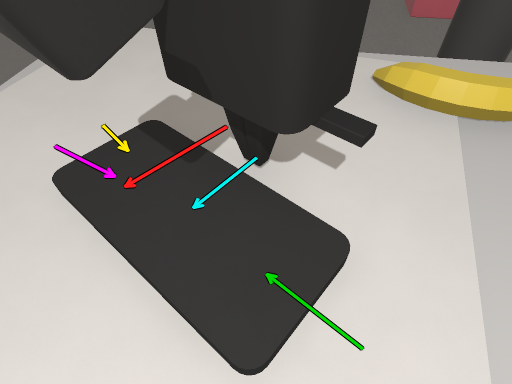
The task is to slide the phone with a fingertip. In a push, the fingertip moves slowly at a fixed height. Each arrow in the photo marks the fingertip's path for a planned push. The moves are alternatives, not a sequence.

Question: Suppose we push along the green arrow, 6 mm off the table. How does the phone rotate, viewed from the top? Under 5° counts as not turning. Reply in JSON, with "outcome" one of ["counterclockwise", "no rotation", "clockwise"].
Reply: {"outcome": "no rotation"}

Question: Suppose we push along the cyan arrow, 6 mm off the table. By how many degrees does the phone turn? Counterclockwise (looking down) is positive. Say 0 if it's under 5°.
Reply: 0

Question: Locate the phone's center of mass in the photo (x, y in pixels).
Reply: (187, 211)

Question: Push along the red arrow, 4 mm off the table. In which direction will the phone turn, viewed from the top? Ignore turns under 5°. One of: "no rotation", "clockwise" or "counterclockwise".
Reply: counterclockwise
